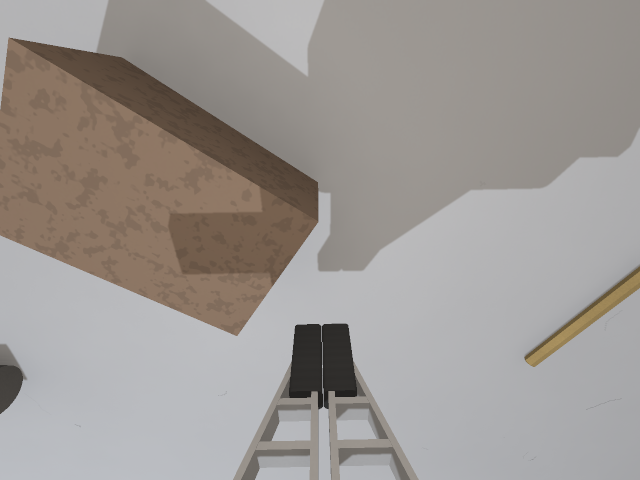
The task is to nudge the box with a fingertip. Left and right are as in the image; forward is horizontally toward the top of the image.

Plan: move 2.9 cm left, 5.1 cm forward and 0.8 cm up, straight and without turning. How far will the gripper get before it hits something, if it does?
About 2.1 cm

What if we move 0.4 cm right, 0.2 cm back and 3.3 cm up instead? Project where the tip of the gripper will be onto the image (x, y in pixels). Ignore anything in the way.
[337, 424]

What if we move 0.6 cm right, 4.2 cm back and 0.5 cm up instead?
[335, 409]

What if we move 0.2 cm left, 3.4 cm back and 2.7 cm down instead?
[316, 340]
